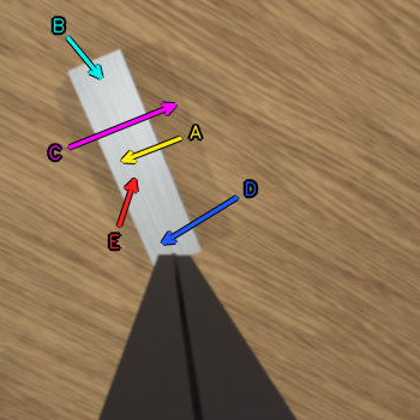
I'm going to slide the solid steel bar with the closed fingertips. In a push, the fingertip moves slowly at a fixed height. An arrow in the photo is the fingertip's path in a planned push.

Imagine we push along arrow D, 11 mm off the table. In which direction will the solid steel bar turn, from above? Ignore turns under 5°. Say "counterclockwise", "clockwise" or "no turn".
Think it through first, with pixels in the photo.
The push goes from (236, 197) to (163, 242).
In the photo, it goes mostly left.
The center of mass is at (138, 162).
The push's line passes below the center of mass.
Pushing left, below the center of mass, turns it clockwise.
Answer: clockwise
